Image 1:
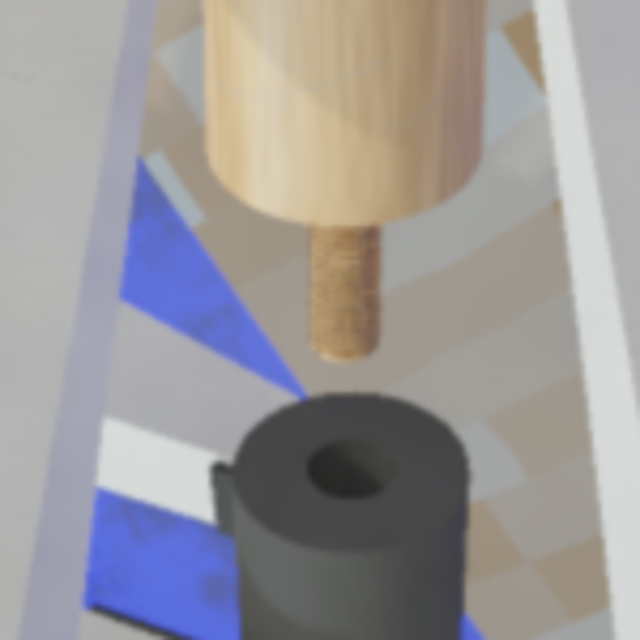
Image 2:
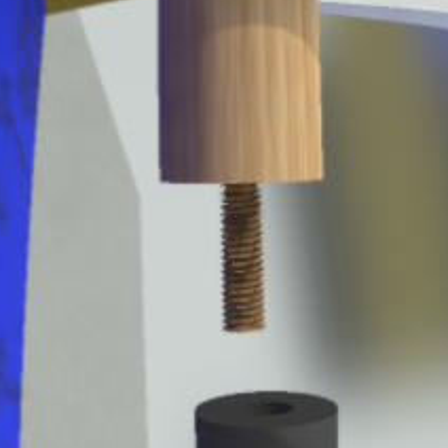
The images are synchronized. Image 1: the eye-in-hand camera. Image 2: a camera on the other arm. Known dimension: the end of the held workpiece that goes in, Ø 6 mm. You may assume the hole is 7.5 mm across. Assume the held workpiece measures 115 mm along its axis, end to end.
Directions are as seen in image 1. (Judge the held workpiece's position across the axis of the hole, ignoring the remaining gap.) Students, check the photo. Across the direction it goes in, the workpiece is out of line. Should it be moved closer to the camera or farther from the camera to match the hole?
Closer

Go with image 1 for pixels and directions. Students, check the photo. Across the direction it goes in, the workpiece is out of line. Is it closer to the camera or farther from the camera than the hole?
Farther

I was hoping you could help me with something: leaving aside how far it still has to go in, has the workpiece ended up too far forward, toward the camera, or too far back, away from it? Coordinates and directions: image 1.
back
